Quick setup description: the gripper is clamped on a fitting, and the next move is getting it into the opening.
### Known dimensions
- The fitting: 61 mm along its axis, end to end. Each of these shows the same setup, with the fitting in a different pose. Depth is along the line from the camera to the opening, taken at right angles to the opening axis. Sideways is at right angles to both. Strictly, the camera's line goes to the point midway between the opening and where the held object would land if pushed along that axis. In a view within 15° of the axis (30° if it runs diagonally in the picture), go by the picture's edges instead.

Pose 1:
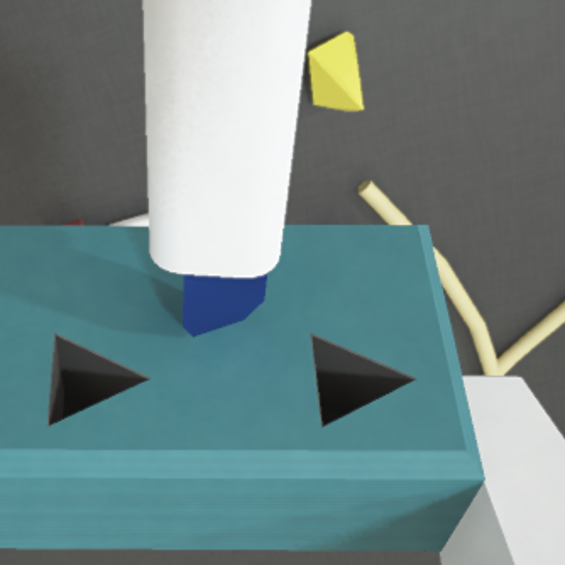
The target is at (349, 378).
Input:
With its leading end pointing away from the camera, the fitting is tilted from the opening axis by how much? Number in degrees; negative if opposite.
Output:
-4

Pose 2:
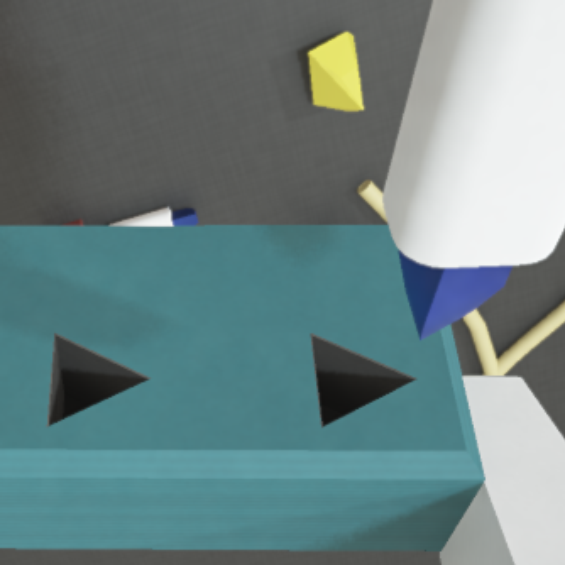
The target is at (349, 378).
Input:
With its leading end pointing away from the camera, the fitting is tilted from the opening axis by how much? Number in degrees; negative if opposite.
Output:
-2

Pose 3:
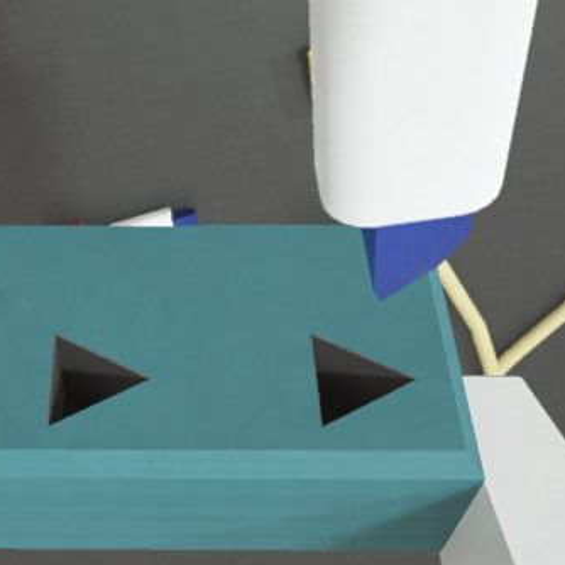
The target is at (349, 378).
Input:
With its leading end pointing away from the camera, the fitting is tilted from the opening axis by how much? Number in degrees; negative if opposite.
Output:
4

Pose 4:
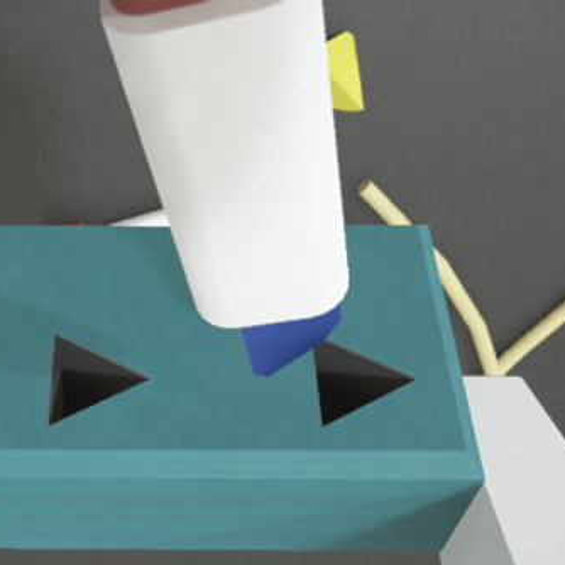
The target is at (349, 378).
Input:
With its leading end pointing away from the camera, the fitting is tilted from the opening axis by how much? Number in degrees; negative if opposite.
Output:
6

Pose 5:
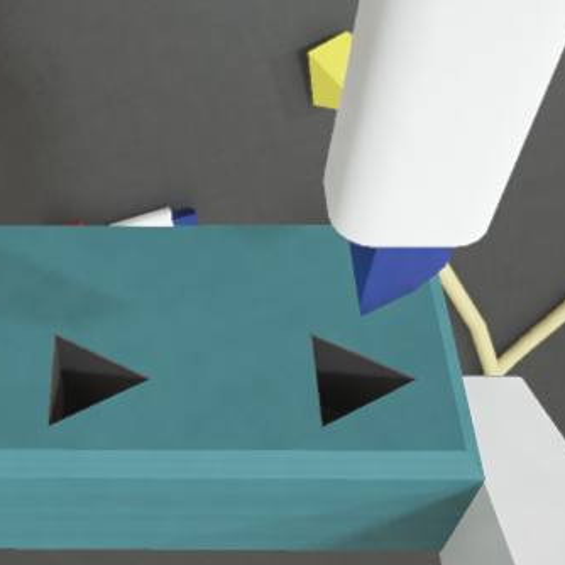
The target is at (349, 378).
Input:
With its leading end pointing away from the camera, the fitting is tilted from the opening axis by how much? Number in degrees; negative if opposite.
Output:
0

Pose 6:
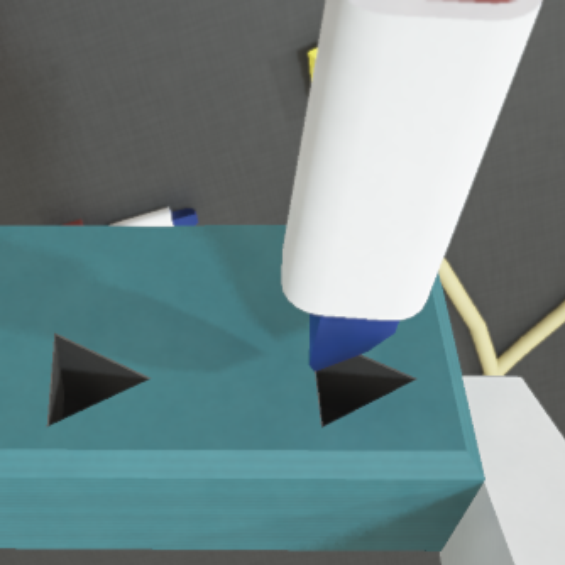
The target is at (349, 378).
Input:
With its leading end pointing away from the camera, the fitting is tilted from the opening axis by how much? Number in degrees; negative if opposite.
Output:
0

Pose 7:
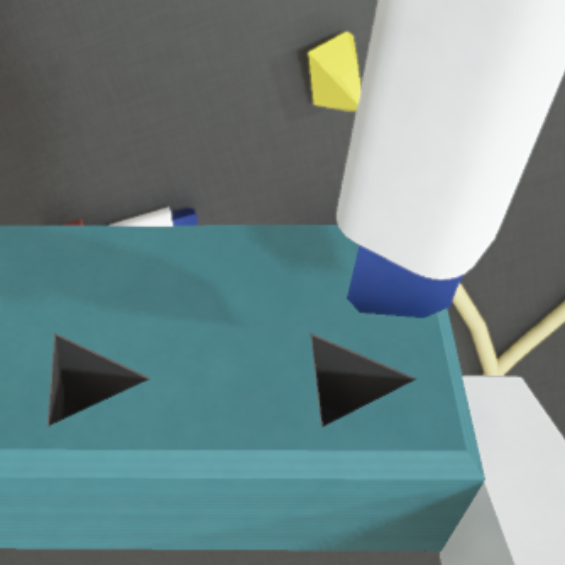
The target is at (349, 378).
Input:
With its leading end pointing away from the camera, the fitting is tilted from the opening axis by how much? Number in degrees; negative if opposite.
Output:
2

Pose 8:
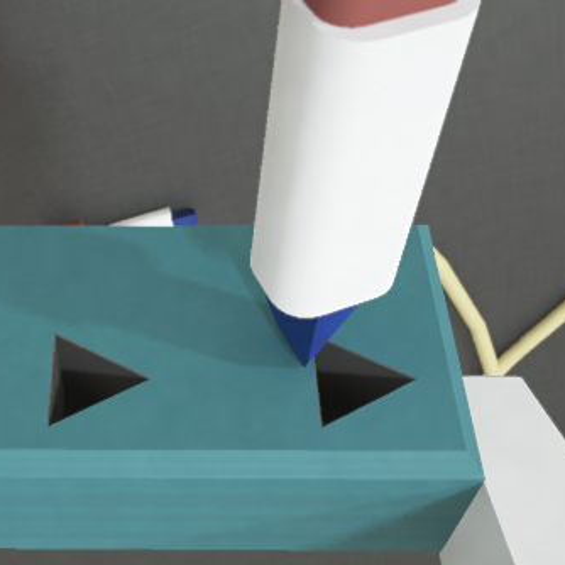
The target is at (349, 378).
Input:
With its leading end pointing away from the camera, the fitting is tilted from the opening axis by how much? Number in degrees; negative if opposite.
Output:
-1
